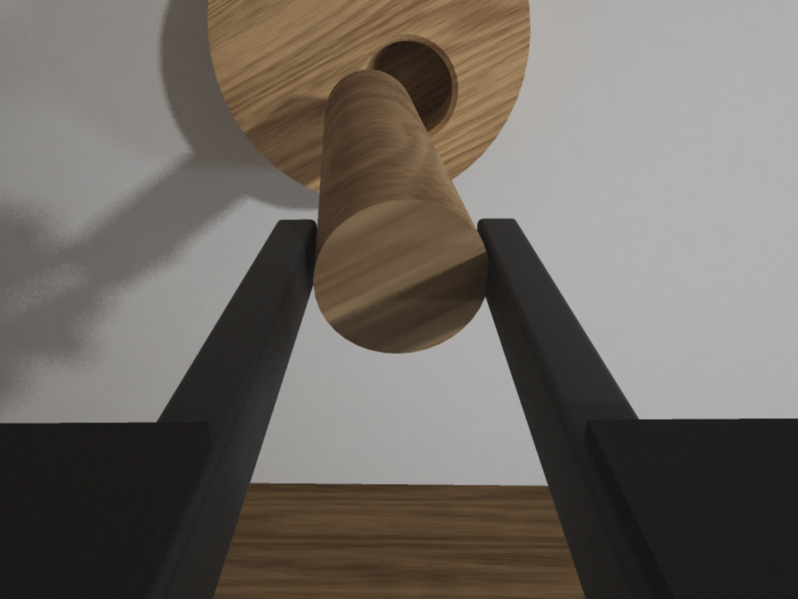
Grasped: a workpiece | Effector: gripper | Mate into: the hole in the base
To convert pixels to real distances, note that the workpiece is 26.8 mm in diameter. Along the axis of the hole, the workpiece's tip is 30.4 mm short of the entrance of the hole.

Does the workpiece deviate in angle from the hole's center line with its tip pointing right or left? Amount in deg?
Left, 10 degrees
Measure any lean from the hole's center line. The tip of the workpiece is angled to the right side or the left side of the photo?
It is angled to the left side.
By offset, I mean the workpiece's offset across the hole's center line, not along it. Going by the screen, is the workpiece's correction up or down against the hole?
The correction is up on the screen.
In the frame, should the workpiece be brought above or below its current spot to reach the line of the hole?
Above
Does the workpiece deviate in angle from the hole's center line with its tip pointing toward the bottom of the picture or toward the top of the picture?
Up
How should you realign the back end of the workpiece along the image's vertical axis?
Tilt it up
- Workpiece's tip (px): [369, 116]
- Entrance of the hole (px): [406, 91]
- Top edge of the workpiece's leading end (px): [368, 69]
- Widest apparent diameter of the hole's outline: 98 px
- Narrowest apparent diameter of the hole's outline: 91 px
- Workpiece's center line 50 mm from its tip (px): [380, 172]
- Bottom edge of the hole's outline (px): [405, 138]
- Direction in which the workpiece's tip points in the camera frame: [-0.10, -0.53, 0.84]
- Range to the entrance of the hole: 20.6 cm
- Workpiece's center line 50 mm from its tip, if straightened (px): [341, 150]
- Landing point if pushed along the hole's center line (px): [380, 103]
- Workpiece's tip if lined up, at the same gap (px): [399, 102]
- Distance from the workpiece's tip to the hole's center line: 10.0 mm
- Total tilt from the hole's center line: 11 degrees
